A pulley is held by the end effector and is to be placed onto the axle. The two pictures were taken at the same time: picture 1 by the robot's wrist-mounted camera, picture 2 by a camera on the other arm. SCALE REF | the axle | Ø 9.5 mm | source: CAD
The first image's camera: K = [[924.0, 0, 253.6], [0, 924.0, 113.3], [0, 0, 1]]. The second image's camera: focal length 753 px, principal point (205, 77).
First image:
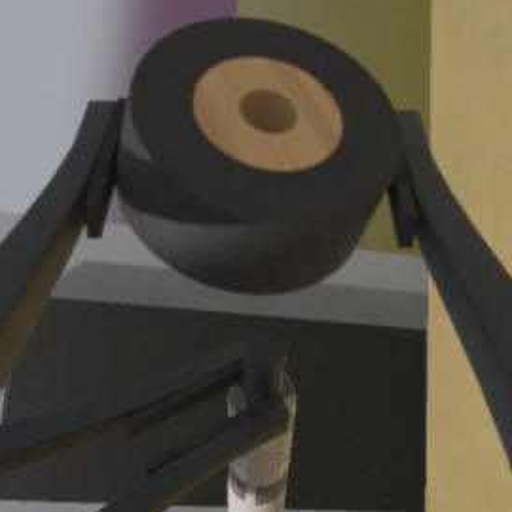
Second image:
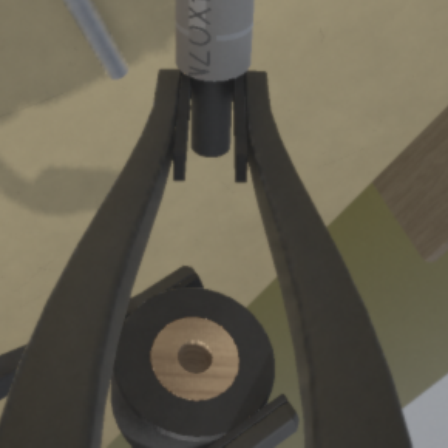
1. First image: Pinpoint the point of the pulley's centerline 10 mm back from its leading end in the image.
(254, 150)
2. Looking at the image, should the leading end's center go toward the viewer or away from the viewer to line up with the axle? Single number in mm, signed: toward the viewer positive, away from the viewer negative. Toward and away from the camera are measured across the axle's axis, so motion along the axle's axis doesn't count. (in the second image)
-8.4
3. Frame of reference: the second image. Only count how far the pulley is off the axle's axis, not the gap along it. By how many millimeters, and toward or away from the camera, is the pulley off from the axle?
8.4 mm toward the camera.
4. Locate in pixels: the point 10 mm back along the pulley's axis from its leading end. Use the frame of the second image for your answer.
(191, 374)
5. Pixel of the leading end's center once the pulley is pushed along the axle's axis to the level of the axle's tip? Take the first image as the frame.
(238, 371)
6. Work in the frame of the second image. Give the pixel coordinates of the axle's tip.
(210, 145)
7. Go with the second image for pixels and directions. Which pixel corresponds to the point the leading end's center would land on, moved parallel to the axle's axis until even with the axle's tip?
(198, 167)
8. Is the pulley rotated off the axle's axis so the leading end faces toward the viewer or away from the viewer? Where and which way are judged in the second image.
toward
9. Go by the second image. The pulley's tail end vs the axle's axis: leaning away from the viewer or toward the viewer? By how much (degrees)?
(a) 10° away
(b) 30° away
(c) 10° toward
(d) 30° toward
a
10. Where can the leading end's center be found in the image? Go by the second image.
(195, 356)
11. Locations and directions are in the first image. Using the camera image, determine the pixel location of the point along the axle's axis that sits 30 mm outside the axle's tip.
(270, 272)
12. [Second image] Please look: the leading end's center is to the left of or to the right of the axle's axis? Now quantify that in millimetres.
2.6 mm left
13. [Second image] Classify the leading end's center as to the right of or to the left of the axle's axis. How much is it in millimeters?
2.6 mm left
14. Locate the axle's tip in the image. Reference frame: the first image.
(265, 347)
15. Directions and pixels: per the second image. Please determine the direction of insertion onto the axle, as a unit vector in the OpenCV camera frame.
[0.02, -0.86, -0.52]
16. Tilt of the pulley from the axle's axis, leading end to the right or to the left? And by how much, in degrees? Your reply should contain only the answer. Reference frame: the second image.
6° right
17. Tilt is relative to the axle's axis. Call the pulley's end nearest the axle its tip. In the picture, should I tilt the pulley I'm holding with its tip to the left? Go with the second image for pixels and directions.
Yes
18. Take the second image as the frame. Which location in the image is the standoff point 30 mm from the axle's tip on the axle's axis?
(207, 239)
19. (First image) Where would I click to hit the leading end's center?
(242, 187)
